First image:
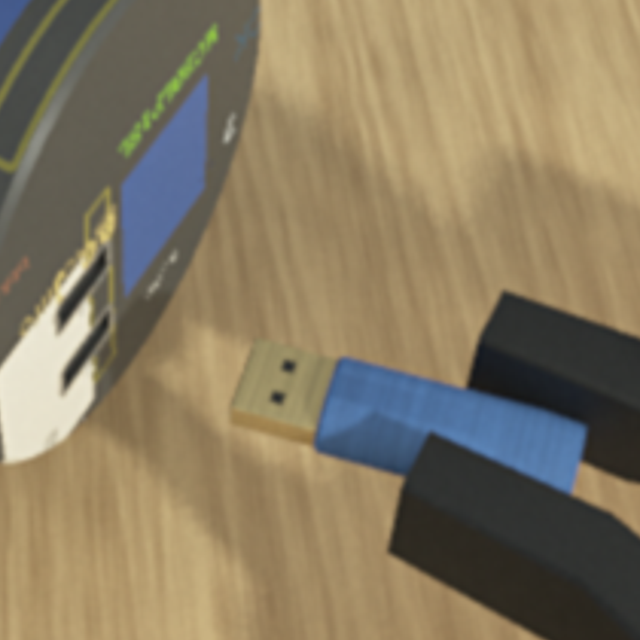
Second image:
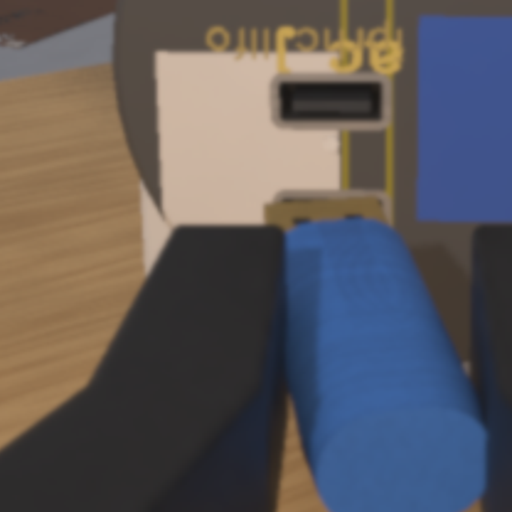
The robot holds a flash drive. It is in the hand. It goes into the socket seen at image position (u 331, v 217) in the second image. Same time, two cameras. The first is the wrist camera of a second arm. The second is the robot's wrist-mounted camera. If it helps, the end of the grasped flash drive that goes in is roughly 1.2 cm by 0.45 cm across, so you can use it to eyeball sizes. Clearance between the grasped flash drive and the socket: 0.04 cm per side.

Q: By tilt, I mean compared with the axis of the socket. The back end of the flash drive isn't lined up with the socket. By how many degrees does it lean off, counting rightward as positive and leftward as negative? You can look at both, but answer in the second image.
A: +11°
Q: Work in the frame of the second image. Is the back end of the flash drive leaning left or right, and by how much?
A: Right, 11°
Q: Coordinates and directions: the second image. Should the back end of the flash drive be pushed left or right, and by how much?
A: Left, 11°
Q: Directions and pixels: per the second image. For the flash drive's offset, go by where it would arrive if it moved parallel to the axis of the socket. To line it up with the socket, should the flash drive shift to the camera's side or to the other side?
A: the other side
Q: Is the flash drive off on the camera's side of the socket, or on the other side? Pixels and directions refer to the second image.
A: the camera's side
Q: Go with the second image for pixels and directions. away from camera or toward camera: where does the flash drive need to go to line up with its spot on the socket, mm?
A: away from camera, 10.7 mm
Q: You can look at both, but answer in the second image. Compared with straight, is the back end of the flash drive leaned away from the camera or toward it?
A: Toward the camera
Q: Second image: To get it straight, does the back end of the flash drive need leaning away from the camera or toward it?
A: Away from the camera
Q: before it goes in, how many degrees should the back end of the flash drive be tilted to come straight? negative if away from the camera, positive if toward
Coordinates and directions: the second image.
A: -2°
